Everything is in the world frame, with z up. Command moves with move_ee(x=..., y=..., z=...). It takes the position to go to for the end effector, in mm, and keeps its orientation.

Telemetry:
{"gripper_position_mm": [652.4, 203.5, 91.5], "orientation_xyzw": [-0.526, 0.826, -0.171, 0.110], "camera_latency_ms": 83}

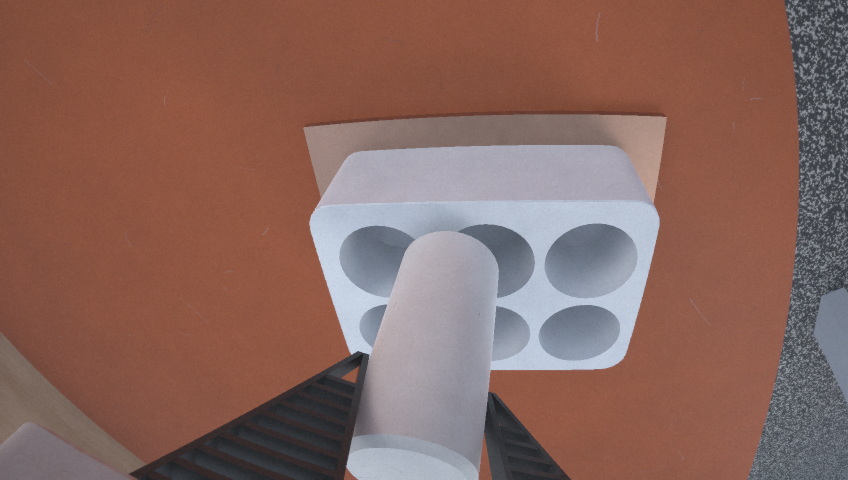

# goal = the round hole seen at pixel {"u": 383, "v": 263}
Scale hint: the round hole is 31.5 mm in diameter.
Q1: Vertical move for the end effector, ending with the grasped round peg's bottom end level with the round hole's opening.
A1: move_ee(x=652.4, y=203.5, z=87.8)
